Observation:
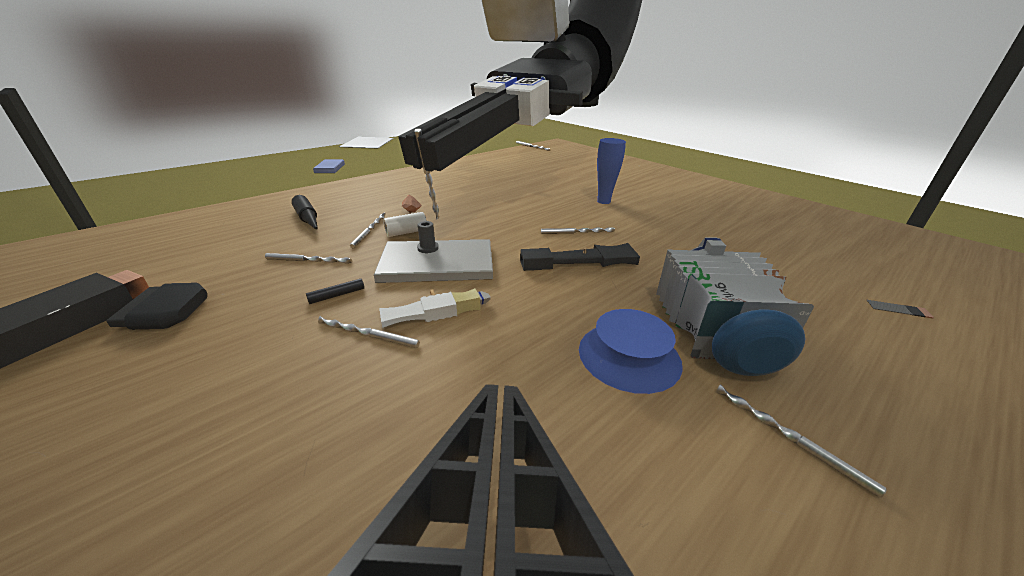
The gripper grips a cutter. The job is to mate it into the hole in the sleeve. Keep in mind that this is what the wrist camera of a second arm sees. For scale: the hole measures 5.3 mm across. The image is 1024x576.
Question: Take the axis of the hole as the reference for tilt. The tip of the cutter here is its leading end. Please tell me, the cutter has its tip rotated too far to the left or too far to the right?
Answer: Too far to the right.
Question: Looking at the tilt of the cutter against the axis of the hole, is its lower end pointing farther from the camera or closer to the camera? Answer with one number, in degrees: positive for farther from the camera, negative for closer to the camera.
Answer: +7
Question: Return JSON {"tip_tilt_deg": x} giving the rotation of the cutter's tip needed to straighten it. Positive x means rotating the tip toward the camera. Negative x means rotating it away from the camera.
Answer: {"tip_tilt_deg": 7}
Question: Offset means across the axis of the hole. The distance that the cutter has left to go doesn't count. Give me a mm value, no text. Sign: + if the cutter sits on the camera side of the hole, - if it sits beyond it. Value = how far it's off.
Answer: -6.6
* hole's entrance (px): (425, 223)
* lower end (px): (437, 218)
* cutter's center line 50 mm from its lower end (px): (421, 146)
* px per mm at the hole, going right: 1.5
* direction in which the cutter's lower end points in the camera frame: [0.07, 0.76, 0.65]
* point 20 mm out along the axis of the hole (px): (422, 195)
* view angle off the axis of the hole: 67°
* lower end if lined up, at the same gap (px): (425, 222)
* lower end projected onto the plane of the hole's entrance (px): (437, 219)
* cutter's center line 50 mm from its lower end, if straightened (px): (430, 142)
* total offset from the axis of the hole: 10.8 mm
